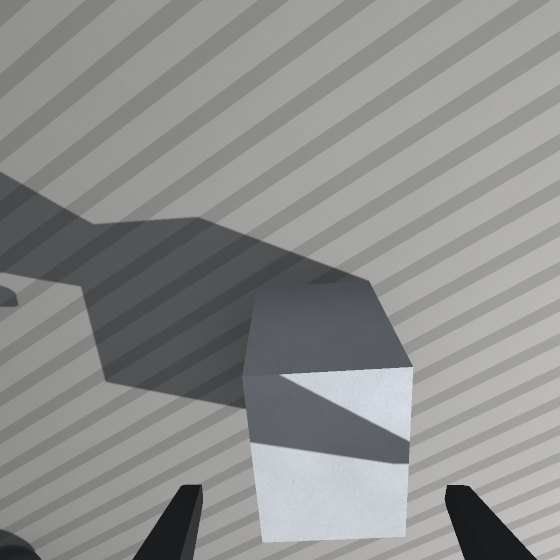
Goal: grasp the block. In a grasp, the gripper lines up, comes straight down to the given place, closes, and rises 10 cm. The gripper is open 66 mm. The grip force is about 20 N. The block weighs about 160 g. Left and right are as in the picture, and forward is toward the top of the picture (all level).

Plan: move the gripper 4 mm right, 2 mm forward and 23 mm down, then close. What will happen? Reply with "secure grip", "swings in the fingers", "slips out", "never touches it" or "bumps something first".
secure grip

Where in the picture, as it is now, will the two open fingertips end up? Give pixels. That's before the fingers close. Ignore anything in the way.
(228, 427) and (433, 427)

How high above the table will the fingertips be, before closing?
49 mm

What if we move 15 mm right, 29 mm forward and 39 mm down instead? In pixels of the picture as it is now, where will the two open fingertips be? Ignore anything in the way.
(262, 328) and (460, 327)

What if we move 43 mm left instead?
(45, 489) and (286, 490)

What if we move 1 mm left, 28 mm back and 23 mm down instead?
(217, 497) and (408, 497)
